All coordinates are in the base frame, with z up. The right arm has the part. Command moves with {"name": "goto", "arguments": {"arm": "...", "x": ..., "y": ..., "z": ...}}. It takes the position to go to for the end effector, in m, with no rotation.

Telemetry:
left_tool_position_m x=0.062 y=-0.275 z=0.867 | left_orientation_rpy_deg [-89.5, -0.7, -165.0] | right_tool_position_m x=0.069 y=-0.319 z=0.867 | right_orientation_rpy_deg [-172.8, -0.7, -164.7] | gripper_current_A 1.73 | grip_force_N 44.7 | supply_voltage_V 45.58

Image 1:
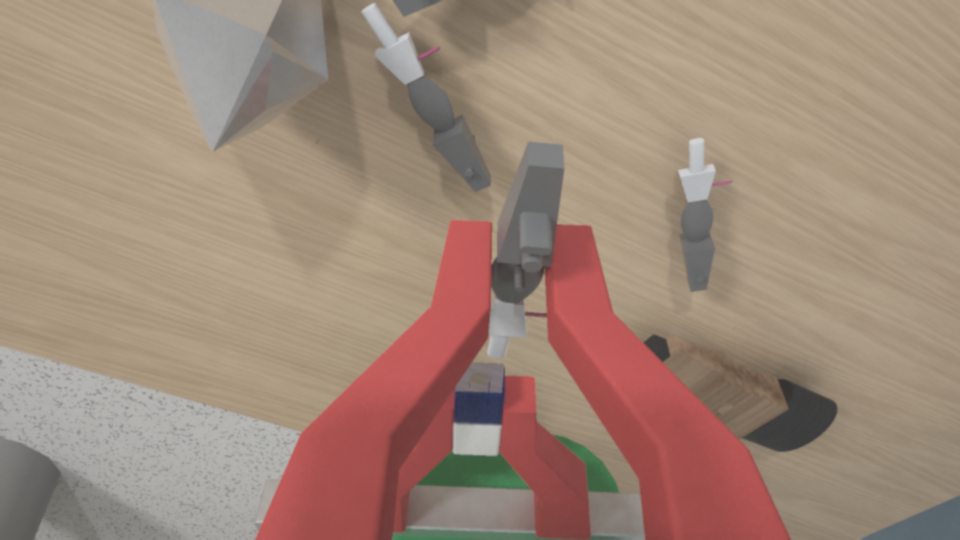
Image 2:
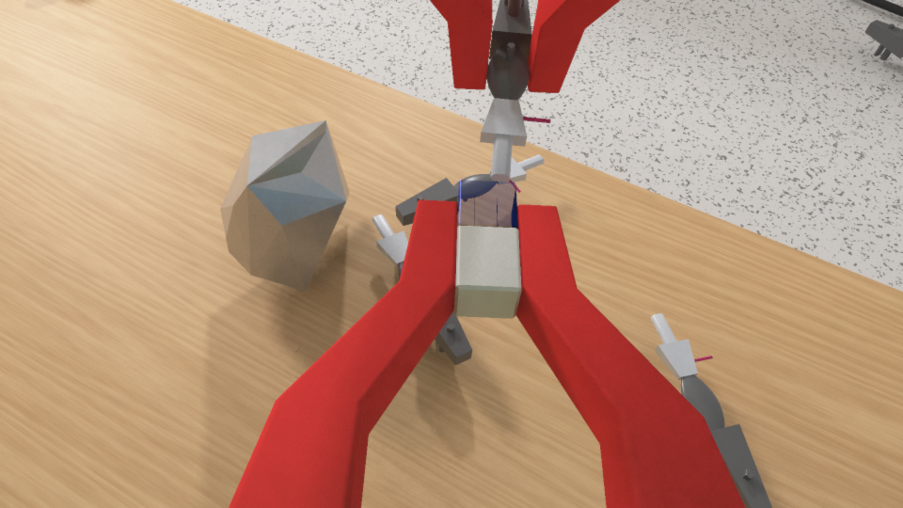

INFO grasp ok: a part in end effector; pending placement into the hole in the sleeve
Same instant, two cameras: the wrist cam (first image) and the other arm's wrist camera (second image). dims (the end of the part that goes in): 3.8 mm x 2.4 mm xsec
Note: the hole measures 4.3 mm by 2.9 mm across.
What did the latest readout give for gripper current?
1.73 A
